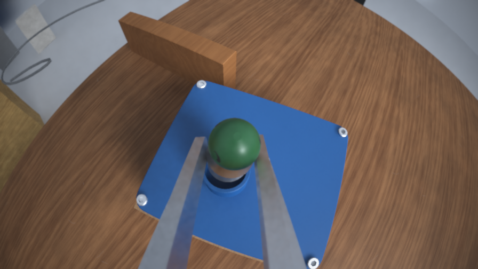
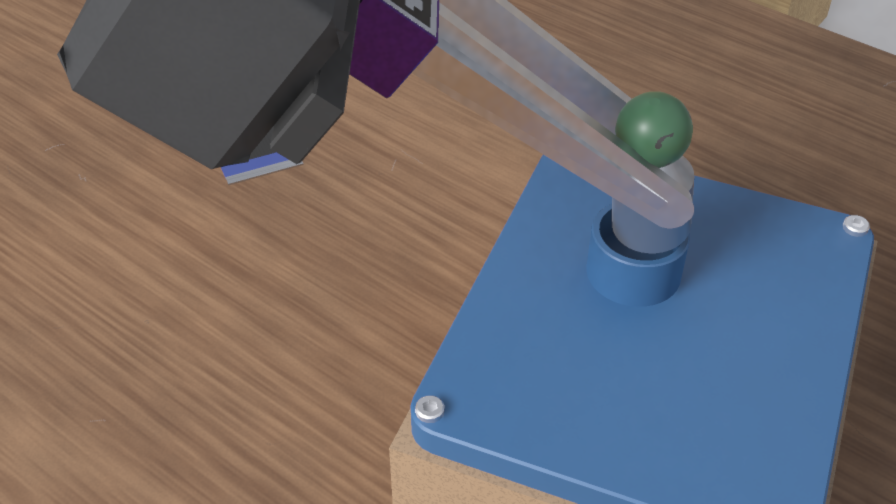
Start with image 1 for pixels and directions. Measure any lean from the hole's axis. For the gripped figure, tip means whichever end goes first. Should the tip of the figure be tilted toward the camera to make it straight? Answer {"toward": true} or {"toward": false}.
{"toward": true}
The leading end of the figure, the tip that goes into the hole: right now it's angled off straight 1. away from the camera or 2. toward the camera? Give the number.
1
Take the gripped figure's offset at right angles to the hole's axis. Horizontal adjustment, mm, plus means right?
-1.2 mm
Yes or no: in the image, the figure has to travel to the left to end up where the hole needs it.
Yes
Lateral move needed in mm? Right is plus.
-1.2 mm
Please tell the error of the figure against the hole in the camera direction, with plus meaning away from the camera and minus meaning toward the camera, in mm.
+2.0 mm
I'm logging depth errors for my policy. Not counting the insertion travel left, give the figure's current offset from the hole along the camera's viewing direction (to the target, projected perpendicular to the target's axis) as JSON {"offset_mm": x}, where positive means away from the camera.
{"offset_mm": 2.0}
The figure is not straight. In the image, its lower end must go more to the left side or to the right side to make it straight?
right
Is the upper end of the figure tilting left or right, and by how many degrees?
Right, 4.4 degrees
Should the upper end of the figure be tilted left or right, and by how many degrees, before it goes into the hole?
Left, 4.4 degrees
